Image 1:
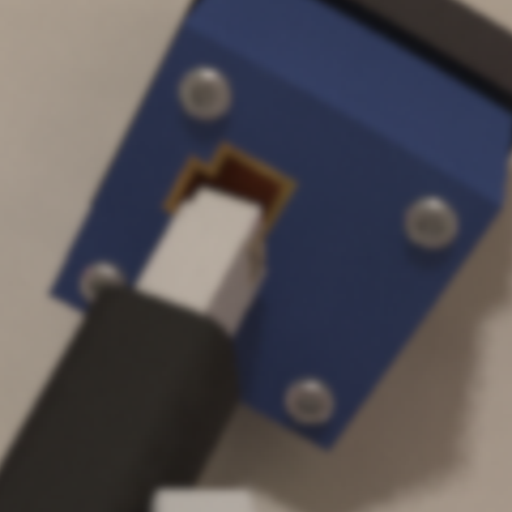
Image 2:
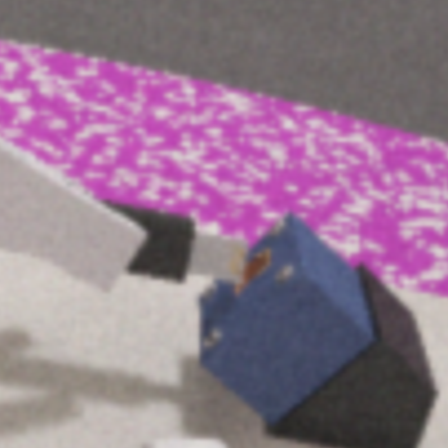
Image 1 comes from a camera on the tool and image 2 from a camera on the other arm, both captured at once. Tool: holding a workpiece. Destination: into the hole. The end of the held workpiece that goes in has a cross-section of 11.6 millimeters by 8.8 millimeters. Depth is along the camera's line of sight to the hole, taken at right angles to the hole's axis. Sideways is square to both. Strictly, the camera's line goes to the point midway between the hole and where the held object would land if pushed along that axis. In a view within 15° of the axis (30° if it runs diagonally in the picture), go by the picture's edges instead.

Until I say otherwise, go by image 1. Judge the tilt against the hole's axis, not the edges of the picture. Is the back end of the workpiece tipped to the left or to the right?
left

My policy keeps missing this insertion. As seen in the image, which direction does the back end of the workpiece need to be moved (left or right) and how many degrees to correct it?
Right, 2 degrees
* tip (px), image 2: [243, 261]

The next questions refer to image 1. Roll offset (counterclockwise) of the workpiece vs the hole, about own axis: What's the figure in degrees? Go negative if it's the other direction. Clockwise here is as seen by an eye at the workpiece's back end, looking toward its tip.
21

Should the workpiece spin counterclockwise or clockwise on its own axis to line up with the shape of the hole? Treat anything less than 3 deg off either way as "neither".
clockwise

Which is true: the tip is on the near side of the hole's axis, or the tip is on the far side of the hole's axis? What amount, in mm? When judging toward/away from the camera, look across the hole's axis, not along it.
0.7 mm to the near side

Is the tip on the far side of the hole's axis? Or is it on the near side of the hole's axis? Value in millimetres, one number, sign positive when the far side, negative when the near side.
-0.7
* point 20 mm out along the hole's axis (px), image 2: [199, 224]

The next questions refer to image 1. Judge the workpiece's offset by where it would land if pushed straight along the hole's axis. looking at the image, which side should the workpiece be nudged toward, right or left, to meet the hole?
left

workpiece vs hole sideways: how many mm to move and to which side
1.2 mm, left
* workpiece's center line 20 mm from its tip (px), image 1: [152, 381]
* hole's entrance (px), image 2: [252, 270]

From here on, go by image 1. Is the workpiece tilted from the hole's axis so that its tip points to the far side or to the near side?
near side
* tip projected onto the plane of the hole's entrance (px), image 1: [243, 212]
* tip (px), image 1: [235, 229]
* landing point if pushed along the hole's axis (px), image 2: [254, 271]
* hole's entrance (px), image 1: [231, 212]
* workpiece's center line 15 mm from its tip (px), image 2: [189, 250]
